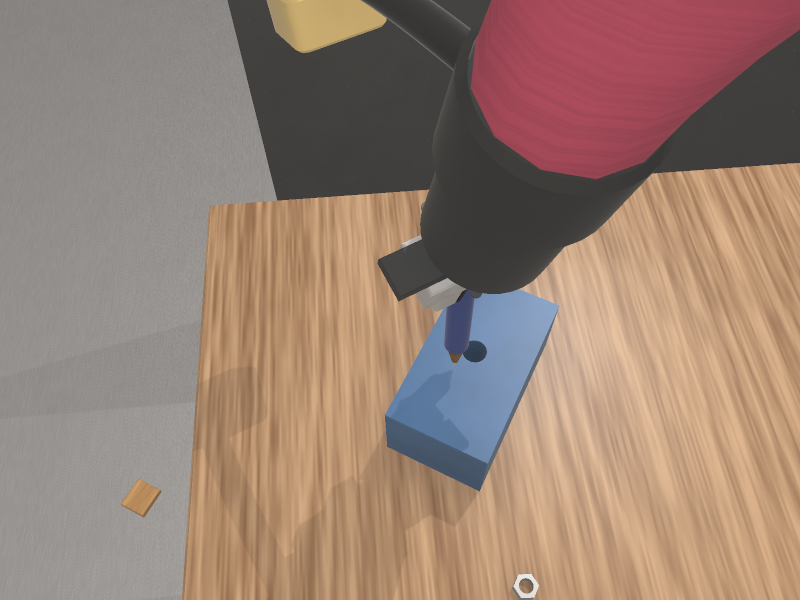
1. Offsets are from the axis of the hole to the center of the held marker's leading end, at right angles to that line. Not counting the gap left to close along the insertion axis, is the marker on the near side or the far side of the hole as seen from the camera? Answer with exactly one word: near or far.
near
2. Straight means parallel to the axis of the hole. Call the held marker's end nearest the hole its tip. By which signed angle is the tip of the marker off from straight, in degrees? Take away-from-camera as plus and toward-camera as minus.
-2°
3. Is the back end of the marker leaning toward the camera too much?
No
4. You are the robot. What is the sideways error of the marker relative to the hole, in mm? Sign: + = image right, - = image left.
-10.8 mm
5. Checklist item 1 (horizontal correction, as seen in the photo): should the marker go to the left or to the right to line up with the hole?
Right
